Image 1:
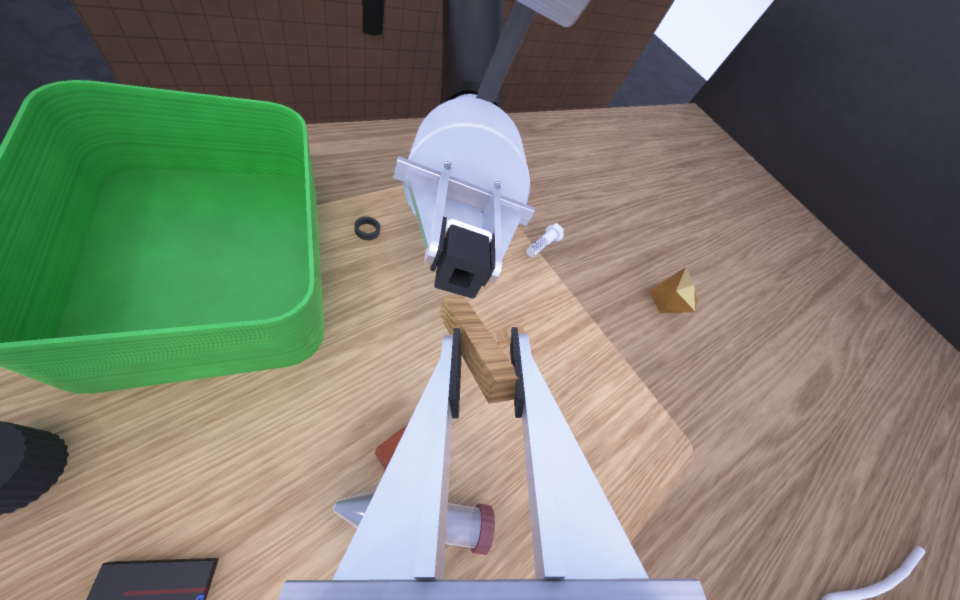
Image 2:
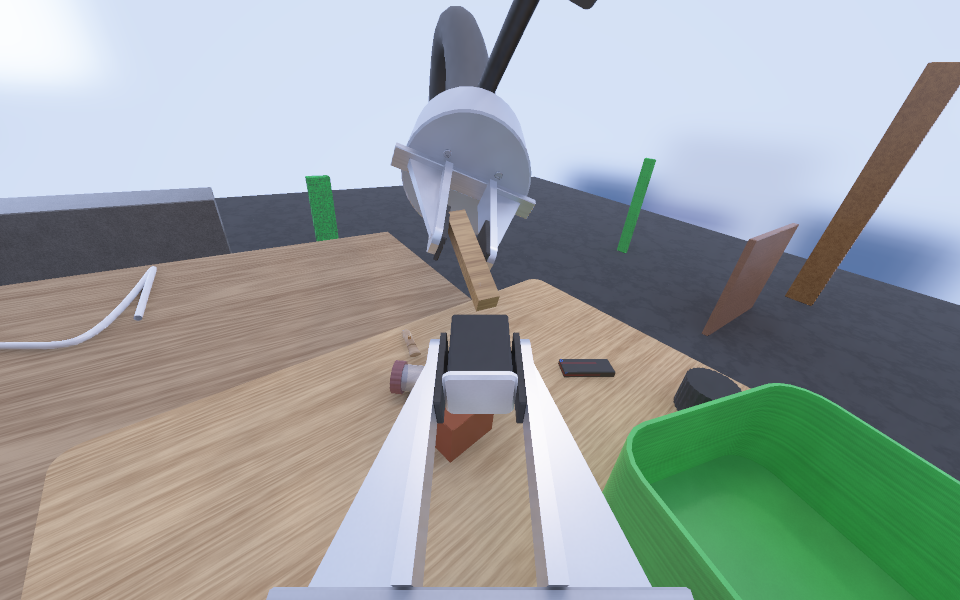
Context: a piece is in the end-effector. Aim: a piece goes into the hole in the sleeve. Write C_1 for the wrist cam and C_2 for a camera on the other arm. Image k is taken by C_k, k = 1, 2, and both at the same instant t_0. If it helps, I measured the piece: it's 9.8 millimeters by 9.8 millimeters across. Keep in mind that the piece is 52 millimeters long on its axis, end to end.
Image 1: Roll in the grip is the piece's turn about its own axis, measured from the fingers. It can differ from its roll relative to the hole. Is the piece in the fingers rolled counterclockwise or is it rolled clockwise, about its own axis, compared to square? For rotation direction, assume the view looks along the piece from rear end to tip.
Clockwise
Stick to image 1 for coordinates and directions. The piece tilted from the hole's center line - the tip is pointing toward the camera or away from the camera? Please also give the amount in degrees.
Away, 12°
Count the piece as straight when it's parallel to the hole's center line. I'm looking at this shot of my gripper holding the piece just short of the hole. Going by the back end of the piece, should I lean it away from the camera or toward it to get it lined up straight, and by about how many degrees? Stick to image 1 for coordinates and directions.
Away from the camera, 12°
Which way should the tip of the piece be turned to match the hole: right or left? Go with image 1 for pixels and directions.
Right
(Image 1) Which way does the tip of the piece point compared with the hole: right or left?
Left
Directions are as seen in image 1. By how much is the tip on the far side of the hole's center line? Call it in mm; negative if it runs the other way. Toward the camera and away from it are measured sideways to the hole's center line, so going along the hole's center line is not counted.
0.4
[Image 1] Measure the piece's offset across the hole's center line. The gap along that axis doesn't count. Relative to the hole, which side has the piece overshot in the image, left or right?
Left
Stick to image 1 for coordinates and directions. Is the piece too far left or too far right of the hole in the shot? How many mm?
Left, 3.8 mm
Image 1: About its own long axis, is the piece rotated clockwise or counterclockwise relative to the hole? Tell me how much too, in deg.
Counterclockwise, 5°
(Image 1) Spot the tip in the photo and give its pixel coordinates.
(451, 305)
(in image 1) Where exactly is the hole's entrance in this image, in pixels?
(461, 278)
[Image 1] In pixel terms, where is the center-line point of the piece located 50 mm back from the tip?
(502, 386)
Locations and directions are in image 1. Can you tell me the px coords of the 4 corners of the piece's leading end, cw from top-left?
(443, 296), (464, 296), (459, 314), (439, 315)
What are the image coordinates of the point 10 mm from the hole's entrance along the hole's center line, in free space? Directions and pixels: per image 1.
(460, 292)
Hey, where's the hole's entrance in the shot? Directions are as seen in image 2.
(479, 333)
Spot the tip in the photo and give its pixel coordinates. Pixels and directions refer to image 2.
(487, 303)
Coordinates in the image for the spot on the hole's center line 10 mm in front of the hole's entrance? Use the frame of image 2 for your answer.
(479, 314)
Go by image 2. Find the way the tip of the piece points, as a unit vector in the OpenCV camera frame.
[0.31, 0.84, -0.44]
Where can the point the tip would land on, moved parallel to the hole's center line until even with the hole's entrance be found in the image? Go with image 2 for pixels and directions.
(488, 335)
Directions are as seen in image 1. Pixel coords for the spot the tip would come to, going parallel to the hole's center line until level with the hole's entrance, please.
(453, 278)
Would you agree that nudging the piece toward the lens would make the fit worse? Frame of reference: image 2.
No
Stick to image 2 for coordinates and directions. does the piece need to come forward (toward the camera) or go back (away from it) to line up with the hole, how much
forward, 1.6 mm
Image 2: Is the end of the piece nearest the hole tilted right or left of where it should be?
right
